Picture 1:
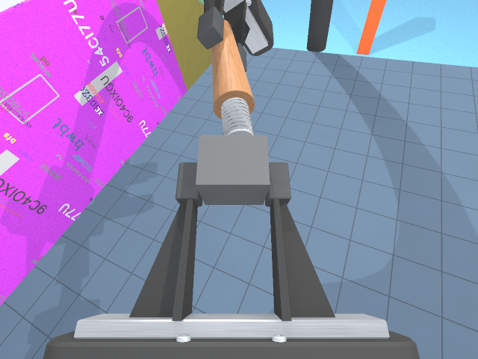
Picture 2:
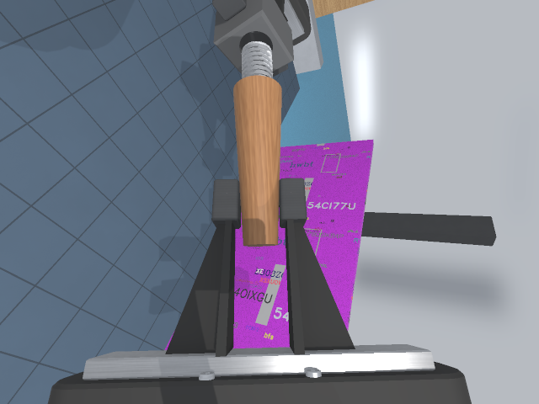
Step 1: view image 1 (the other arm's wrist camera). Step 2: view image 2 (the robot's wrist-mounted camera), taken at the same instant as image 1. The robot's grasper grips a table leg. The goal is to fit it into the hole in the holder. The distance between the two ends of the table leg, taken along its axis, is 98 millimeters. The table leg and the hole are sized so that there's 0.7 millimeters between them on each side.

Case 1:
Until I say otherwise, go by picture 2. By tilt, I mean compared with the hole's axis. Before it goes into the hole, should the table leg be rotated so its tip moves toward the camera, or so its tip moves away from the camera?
It should be rotated so its tip moves away from the camera.
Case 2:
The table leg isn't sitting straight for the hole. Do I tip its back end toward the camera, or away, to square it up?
Toward
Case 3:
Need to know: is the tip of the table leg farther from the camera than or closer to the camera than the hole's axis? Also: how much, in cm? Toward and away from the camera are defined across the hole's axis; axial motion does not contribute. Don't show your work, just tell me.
closer, 0.1 cm
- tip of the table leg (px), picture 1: (239, 139)
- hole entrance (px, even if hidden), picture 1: (239, 147)
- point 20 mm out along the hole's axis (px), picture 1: (239, 116)
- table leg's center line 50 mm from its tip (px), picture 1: (228, 75)
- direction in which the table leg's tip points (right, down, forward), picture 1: [0.13, 0.88, -0.46]
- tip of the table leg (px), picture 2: (256, 52)
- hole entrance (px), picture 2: (256, 47)
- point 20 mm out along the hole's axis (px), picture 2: (256, 76)
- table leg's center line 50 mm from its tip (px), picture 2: (258, 142)
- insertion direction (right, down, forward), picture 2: [-0.02, -0.93, 0.37]
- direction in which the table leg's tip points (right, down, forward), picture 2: [-0.03, -0.97, 0.23]
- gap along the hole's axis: 0.4 cm
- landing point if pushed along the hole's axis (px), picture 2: (256, 46)
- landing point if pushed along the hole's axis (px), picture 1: (239, 146)
